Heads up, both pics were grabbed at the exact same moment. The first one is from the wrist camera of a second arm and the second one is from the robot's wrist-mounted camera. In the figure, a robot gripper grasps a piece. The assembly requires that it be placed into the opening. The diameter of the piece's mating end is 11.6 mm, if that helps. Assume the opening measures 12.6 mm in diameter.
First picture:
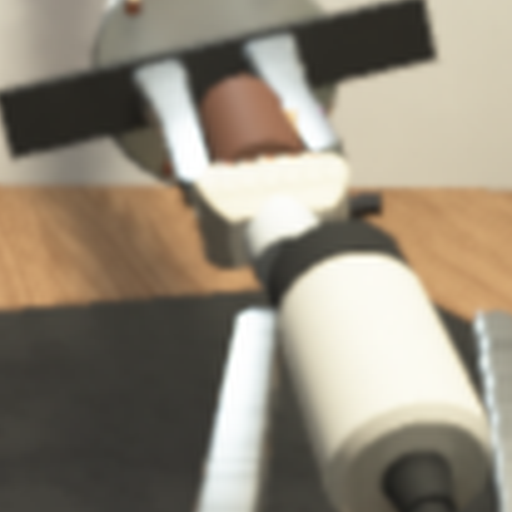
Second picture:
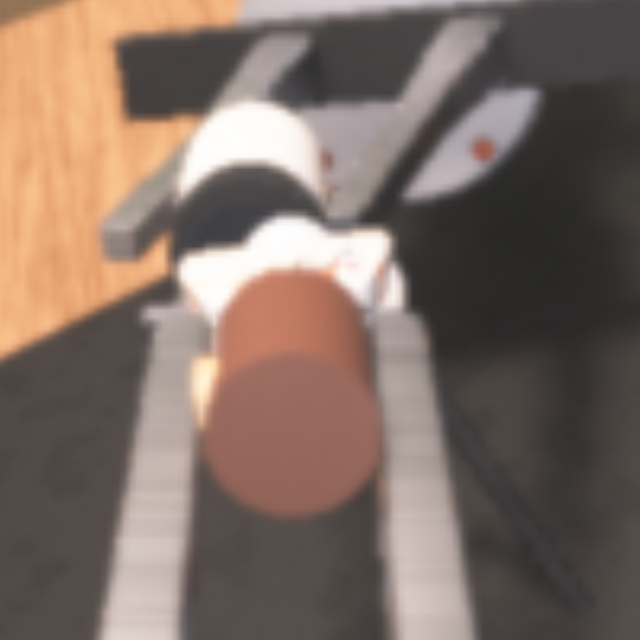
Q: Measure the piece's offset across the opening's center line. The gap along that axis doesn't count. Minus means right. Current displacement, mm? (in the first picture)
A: 5.3 mm

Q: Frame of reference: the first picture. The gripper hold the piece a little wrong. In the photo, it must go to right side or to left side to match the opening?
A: Right side
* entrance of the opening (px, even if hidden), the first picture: (336, 277)
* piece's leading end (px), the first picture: (292, 266)
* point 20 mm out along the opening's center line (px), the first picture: (309, 208)
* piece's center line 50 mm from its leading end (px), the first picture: (242, 118)
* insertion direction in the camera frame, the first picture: [0.22, 0.43, -0.88]
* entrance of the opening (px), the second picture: (248, 254)
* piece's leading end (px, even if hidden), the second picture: (292, 264)
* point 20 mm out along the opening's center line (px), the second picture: (243, 309)
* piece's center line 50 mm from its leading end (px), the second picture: (292, 435)
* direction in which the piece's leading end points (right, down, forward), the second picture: [0.02, -0.18, 0.98]
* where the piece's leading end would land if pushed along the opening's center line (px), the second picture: (292, 252)
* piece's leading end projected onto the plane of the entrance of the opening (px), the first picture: (298, 285)
